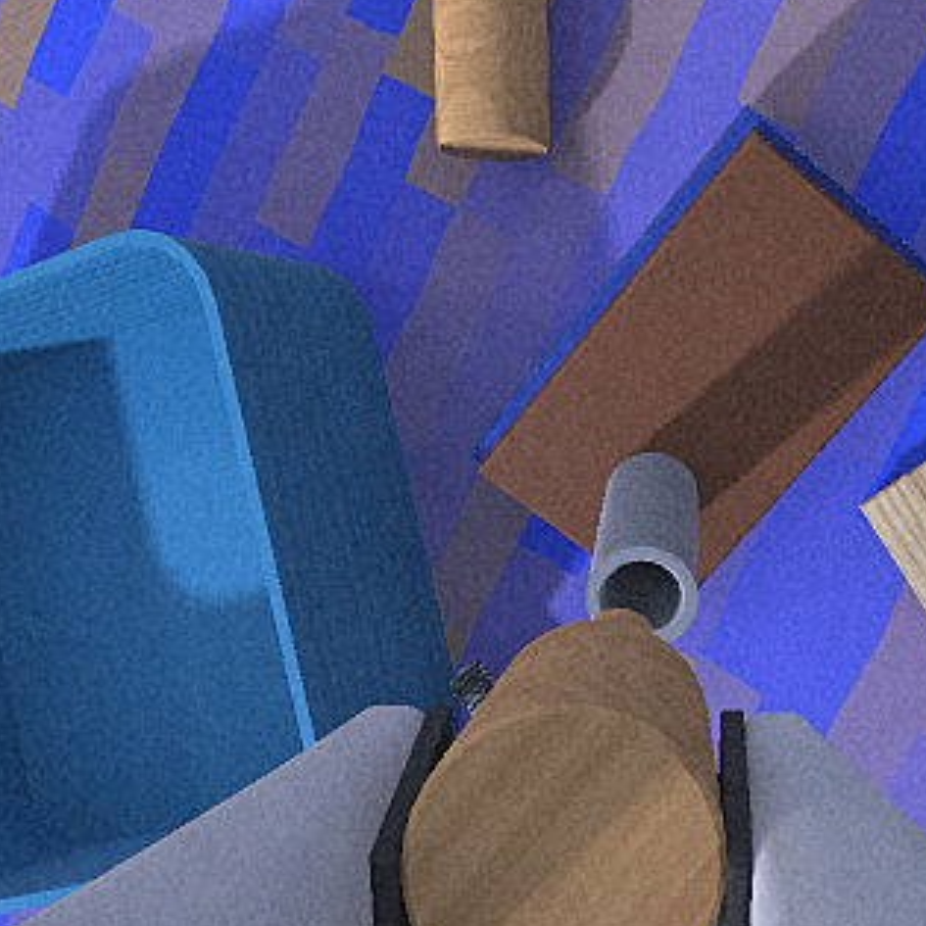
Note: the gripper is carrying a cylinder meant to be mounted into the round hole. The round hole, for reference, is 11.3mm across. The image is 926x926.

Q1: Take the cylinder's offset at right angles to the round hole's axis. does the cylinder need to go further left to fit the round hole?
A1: no

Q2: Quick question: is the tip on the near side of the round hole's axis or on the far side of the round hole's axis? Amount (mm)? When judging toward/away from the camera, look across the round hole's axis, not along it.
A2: 0.4 mm to the far side

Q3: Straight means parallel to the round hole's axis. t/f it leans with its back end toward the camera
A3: true
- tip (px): [619, 645]
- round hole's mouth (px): [642, 598]
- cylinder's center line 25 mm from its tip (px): [610, 683]
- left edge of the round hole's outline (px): [602, 594]
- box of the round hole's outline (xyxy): [602, 562, 681, 634]
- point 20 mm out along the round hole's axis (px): [635, 666]
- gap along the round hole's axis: 14.2 mm
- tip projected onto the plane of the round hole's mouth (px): [625, 599]
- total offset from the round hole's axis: 2.4 mm
